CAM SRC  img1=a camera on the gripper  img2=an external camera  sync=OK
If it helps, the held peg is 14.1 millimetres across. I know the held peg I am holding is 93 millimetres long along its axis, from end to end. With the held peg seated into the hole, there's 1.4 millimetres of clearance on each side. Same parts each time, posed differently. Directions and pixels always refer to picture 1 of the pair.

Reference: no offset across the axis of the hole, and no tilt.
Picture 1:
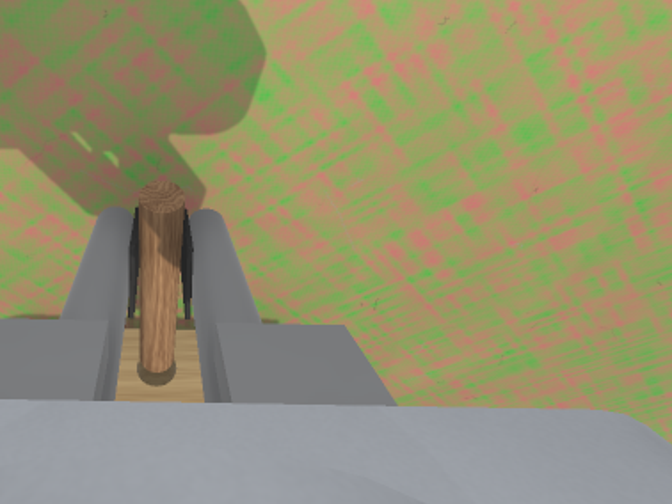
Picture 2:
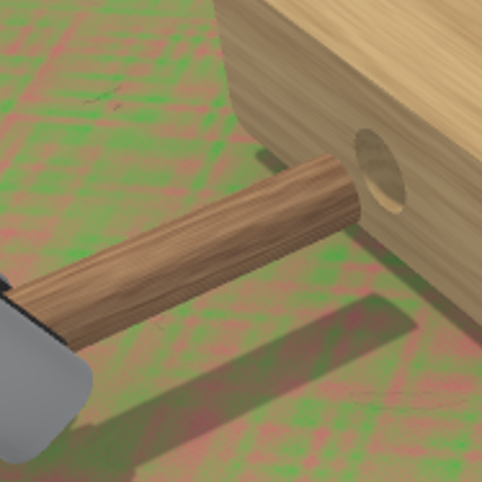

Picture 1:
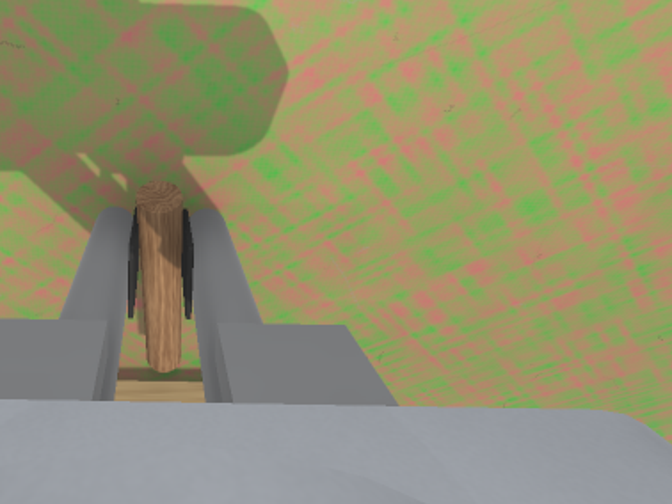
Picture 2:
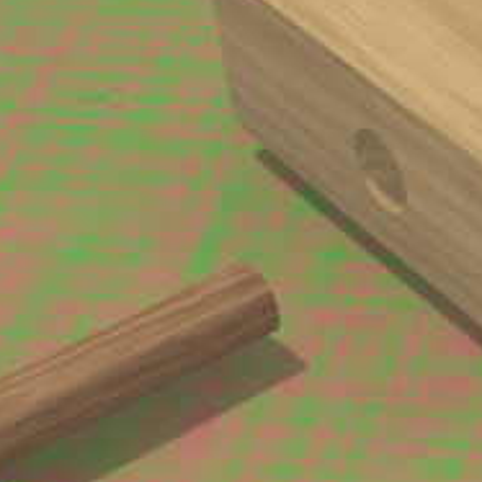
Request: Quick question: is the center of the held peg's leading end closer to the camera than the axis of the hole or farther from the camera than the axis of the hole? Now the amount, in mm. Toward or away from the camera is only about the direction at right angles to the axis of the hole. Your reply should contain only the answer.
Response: farther, 14.1 mm

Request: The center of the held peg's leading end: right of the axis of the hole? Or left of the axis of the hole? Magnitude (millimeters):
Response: left, 1.5 mm

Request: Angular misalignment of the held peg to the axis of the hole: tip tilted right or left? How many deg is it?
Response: right, 2.3°

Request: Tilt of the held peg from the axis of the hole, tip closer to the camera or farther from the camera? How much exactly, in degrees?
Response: farther, 0.1°

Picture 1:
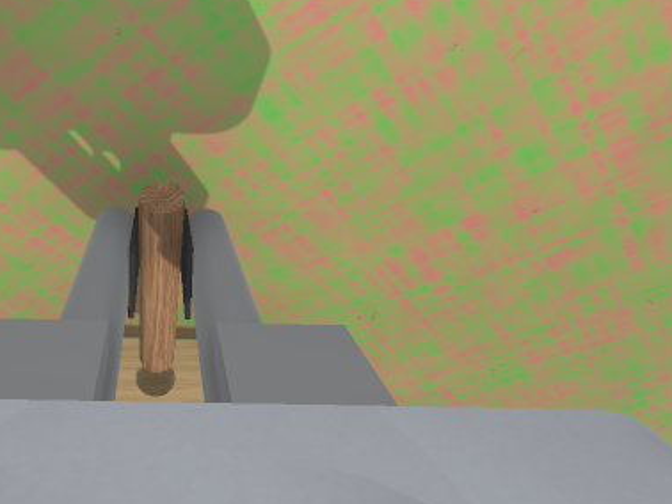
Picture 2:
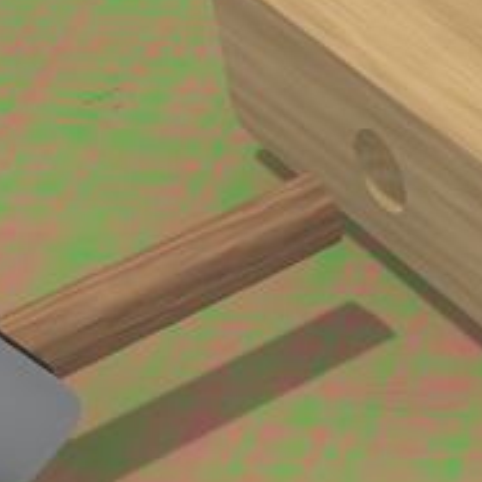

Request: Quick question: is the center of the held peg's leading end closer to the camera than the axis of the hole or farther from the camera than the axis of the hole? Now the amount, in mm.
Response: farther, 2.4 mm

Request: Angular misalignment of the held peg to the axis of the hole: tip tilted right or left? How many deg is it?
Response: right, 1.6°

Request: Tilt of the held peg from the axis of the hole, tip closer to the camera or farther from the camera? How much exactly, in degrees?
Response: closer, 0.3°

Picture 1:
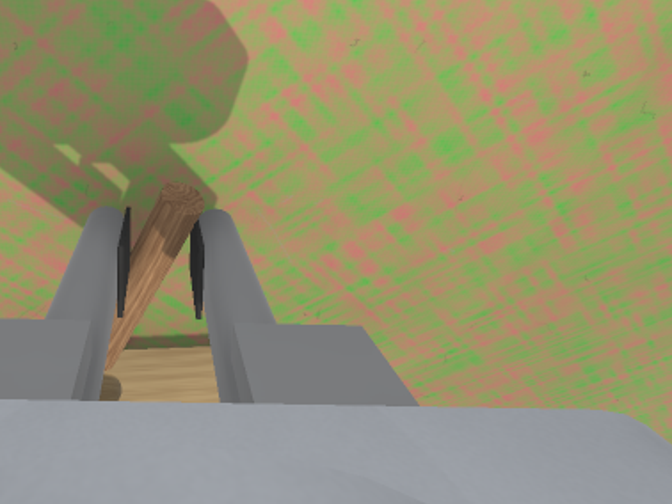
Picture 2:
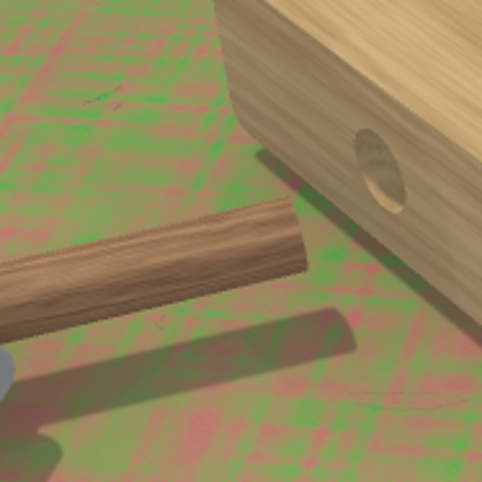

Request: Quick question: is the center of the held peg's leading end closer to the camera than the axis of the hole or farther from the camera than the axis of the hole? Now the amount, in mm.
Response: farther, 5.5 mm

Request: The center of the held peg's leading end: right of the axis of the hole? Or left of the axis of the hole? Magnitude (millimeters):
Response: right, 0.6 mm

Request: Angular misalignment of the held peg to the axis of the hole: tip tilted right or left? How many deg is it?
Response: left, 18.7°

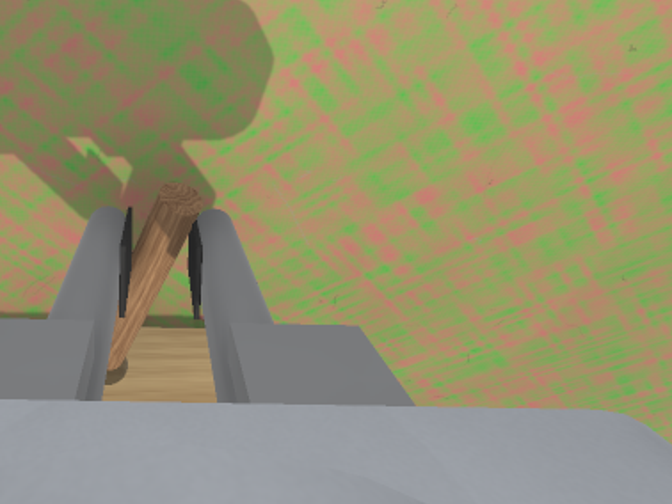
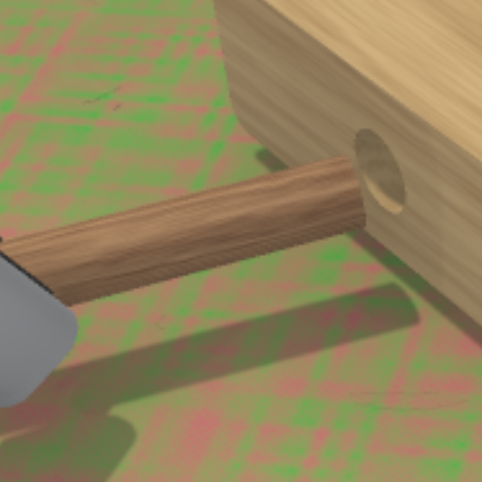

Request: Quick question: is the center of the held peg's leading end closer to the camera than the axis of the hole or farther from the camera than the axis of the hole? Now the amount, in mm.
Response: farther, 1.9 mm

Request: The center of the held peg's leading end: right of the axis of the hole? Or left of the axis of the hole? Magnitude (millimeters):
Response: right, 0.3 mm

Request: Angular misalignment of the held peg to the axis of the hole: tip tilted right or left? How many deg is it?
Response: left, 16.2°

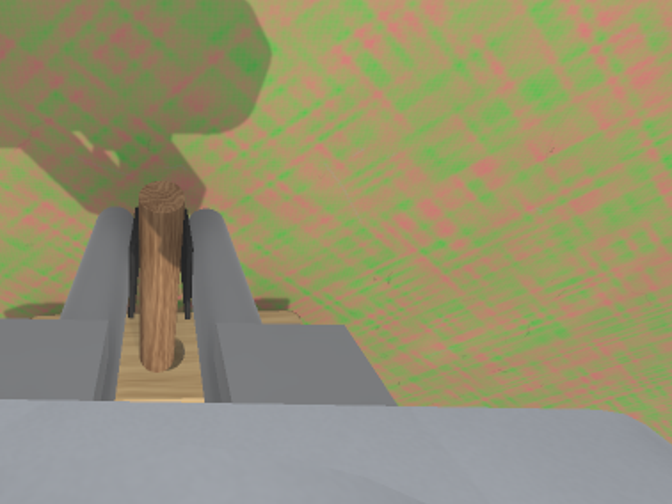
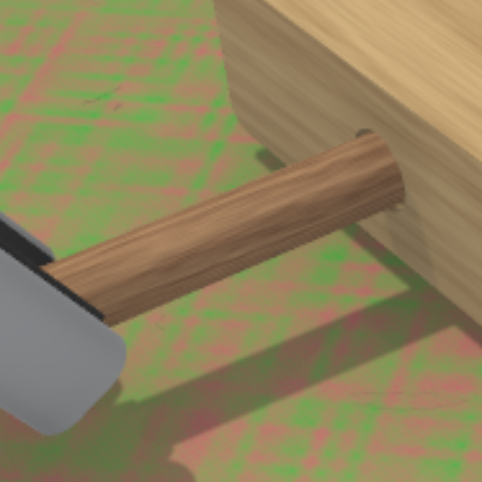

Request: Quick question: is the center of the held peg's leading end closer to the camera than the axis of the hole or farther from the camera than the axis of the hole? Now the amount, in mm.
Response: closer, 2.2 mm

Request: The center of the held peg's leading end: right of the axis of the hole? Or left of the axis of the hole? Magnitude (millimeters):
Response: left, 3.3 mm

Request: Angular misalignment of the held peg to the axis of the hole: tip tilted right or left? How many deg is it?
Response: left, 4.2°

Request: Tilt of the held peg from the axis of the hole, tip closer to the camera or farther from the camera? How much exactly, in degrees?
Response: closer, 1.1°
